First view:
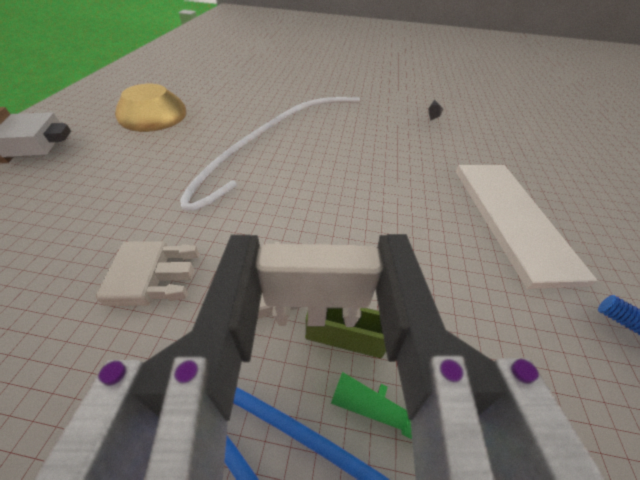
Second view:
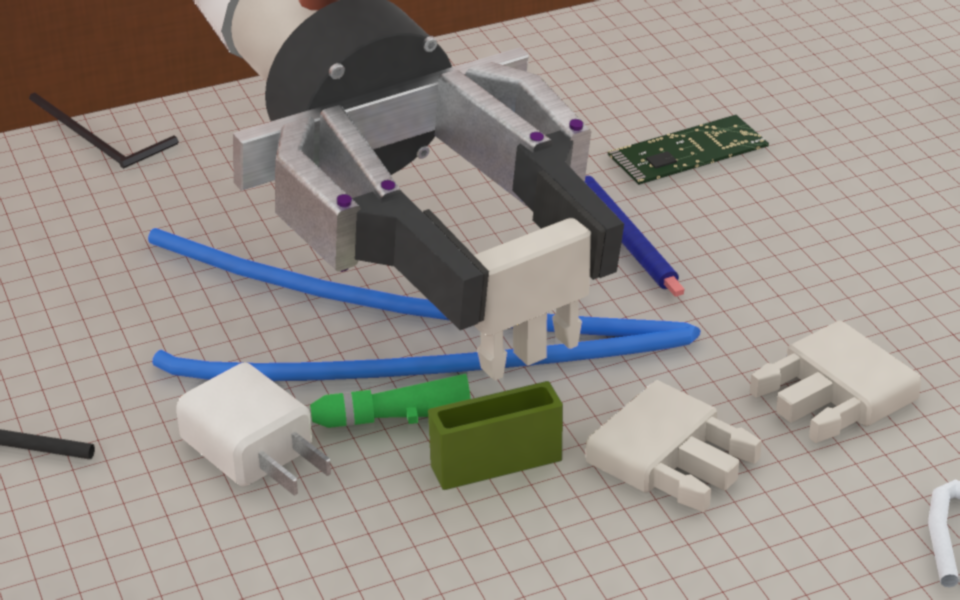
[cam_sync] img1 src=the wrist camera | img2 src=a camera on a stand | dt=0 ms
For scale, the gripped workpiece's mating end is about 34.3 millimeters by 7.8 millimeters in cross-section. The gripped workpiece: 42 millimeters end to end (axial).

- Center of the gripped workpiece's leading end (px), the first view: [316, 317]
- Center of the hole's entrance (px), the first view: [350, 316]
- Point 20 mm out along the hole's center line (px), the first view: [356, 294]
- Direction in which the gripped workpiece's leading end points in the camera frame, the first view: [-0.04, 0.65, 0.76]
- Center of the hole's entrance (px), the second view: [495, 407]
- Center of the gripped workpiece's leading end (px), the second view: [529, 356]
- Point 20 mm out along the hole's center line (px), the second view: [494, 355]
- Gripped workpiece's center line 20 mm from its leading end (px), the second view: [529, 303]
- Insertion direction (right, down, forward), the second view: [0.02, 0.80, 0.60]
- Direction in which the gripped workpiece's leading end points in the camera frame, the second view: [0.01, 0.80, 0.60]
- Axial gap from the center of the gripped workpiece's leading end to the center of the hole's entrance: 9.3 mm
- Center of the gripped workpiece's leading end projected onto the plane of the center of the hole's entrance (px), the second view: [529, 379]
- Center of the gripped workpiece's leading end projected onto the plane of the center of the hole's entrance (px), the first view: [315, 327]
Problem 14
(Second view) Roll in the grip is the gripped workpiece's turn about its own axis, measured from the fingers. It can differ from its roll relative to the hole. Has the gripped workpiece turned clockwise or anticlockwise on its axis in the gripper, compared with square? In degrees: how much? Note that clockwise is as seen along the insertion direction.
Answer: 0°
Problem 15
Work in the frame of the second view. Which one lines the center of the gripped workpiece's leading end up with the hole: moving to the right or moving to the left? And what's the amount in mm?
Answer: 10.5 mm left
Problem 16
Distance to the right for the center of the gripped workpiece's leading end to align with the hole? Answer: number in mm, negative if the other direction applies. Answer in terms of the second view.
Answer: -10.5
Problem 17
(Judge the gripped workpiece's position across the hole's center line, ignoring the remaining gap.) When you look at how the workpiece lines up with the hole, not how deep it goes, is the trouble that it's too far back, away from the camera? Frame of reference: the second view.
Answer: Yes
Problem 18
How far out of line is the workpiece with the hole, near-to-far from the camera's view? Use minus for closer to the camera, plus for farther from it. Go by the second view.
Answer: +13.0 mm
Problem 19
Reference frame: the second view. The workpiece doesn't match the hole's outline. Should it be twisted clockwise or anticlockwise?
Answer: clockwise
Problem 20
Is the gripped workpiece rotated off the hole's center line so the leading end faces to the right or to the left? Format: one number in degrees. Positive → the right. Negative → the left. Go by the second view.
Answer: 0
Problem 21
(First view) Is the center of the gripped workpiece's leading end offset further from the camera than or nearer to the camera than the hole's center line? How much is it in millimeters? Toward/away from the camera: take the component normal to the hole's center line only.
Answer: 8.1 mm nearer
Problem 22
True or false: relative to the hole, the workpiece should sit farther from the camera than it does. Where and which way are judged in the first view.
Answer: True
